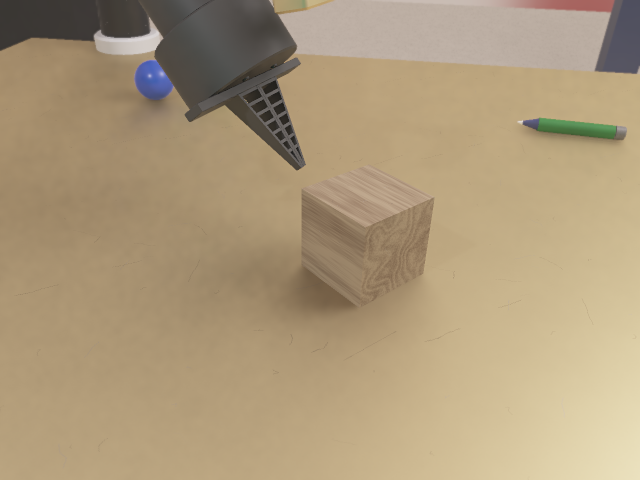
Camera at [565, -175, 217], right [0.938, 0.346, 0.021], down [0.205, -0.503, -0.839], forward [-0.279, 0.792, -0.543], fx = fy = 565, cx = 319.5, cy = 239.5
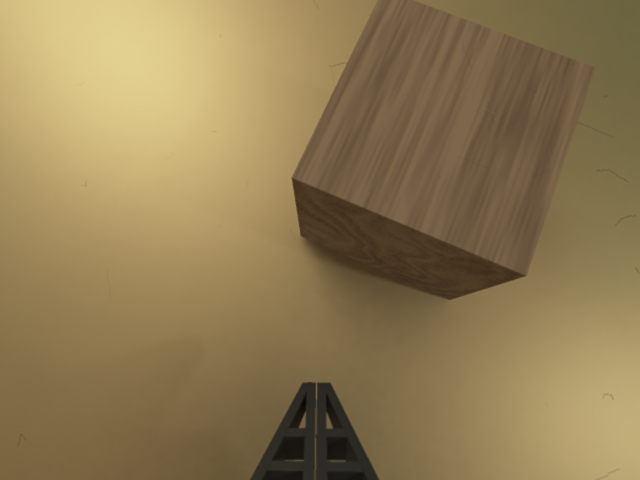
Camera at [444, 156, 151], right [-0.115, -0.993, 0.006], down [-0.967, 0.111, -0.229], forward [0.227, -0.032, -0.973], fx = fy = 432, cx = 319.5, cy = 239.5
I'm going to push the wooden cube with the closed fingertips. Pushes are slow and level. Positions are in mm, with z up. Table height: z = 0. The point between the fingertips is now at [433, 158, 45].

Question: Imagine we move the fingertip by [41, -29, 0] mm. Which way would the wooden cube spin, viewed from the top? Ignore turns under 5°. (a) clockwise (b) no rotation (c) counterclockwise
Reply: b

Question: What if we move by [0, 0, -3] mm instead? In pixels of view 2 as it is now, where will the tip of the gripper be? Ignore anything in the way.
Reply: [316, 388]
